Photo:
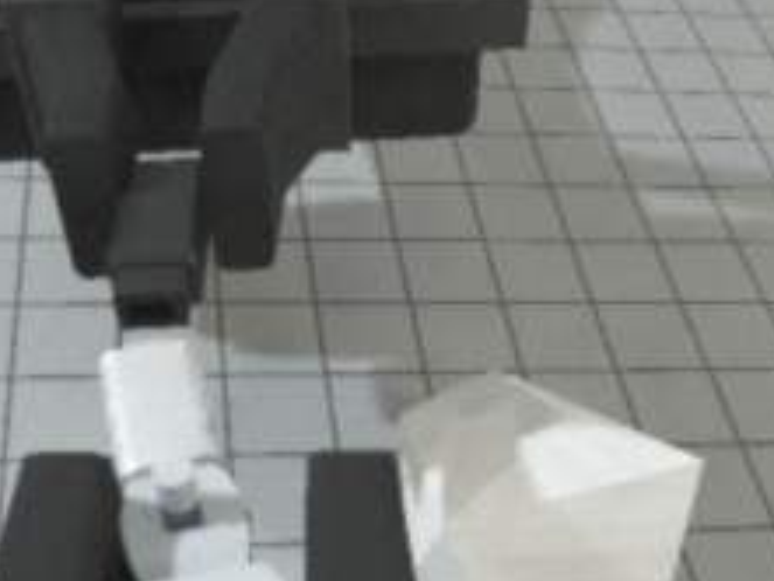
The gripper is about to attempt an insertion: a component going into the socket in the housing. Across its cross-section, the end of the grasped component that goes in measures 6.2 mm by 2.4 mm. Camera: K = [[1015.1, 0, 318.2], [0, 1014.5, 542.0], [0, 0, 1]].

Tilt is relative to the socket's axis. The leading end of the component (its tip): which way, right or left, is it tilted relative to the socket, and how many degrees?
Left, 13°
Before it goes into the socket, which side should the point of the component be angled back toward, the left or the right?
It should be angled back toward the right.
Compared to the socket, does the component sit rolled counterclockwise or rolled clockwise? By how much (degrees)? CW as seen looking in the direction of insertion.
clockwise, 1°
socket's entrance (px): [151, 311]
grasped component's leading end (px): [145, 347]
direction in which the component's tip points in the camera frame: [-0.24, -0.75, 0.61]
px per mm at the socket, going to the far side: 6.3
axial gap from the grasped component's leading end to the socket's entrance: 7.8 mm
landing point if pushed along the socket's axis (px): [151, 310]
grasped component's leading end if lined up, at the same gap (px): [145, 347]
